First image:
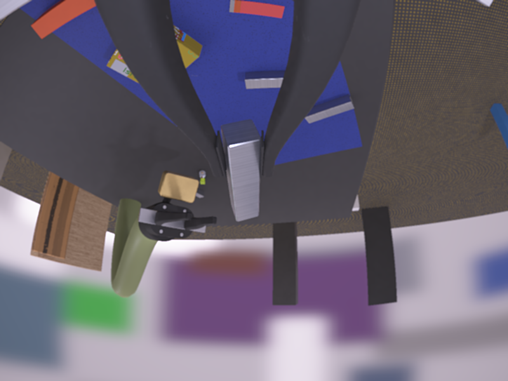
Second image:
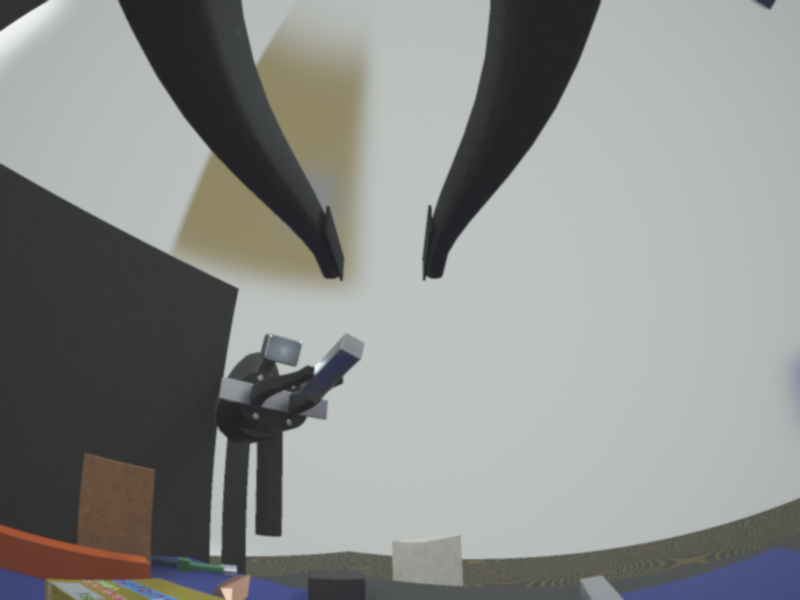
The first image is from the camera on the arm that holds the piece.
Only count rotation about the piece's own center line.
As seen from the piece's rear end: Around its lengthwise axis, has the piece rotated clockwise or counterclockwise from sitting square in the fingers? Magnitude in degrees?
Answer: counterclockwise, 17°
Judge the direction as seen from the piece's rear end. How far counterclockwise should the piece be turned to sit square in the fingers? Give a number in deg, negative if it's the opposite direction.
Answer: -17
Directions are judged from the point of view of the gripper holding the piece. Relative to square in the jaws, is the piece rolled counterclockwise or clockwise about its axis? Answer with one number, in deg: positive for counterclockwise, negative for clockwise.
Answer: 17
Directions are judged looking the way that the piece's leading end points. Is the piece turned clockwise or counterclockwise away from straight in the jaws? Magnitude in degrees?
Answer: counterclockwise, 17°
